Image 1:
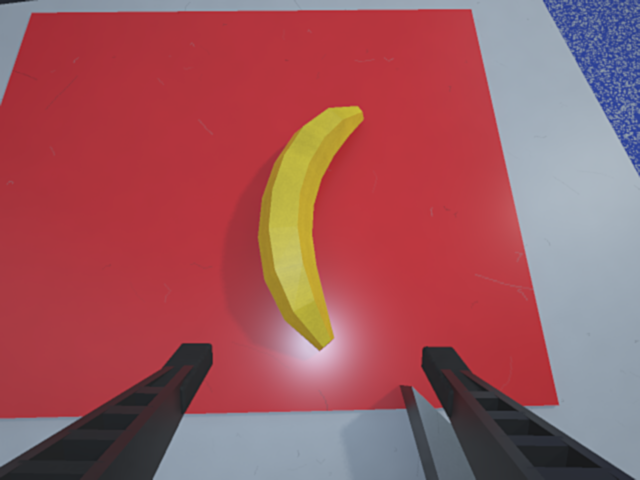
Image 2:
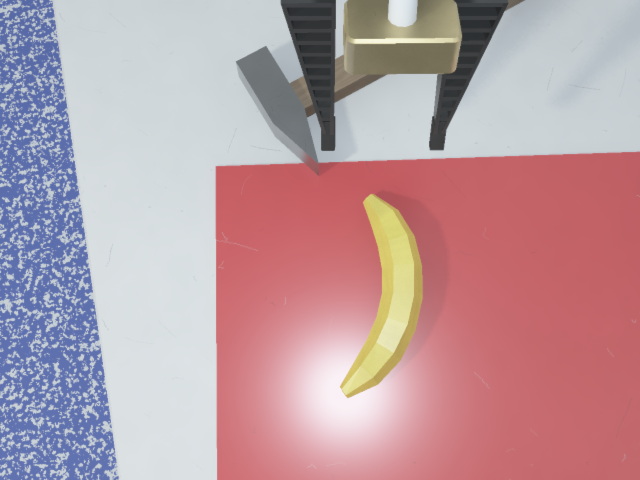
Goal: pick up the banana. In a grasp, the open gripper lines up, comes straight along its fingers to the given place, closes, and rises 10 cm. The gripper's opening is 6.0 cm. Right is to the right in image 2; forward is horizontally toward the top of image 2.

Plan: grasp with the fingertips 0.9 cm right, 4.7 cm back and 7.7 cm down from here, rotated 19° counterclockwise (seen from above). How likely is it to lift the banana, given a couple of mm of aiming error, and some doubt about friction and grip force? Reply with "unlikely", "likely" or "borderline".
likely
